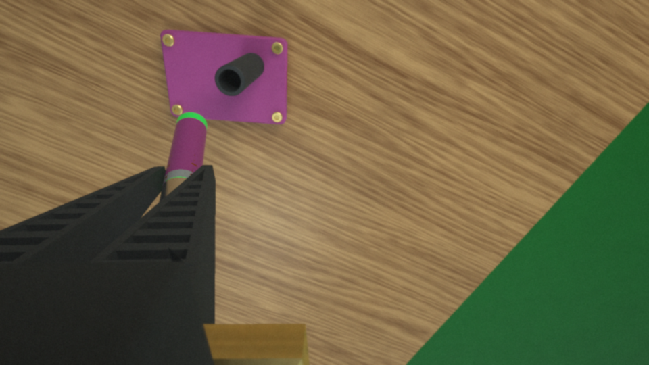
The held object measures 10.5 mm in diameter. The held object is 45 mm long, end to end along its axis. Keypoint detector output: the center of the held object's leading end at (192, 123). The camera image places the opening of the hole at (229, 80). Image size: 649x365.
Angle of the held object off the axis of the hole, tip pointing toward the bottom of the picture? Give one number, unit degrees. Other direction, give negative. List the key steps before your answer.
Tip at (192, 123)
30 mm back along its center line: (182, 180)
If it were straight, that would be at (153, 154)
The difference has a component of 29.0 px toward the bottom of the picture
At about 3.14 px/mm, that's 29.0 / 3.14 = 9.2 mm
Its tail end leans asin(9.2 / 30) = 18° that way, so its tip points toward the top of the picture
So: -18
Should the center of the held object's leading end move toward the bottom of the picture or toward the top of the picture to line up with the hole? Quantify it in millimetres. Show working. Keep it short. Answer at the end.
Tip at (192, 123), hole at (229, 80)
Gap along the axis ≈ 50.9 mm
Pushed straight in, it lands at (230, 93)
Its miss has a component of 12.4 px toward the bottom of the picture
Scale that way ≈ 2.07 px/mm
Offset = 12.4 / 2.07 = 6.0 mm
So: up, 6.0 mm
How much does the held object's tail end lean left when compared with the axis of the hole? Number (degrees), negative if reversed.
-12
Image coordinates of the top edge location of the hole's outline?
(228, 69)
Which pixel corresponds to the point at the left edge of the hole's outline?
(218, 80)
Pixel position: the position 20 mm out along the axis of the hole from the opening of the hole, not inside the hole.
(216, 89)
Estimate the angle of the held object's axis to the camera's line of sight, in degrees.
36°
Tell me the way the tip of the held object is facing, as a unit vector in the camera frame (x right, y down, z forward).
[-0.18, -0.69, 0.70]
